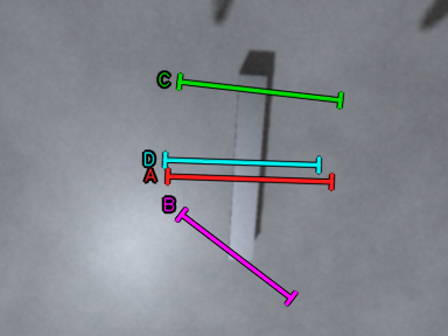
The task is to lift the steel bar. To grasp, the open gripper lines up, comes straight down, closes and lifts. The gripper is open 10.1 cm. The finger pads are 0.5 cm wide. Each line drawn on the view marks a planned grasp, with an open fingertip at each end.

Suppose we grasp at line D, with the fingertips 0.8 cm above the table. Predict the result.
It's held firmly, and lifts cleanly.
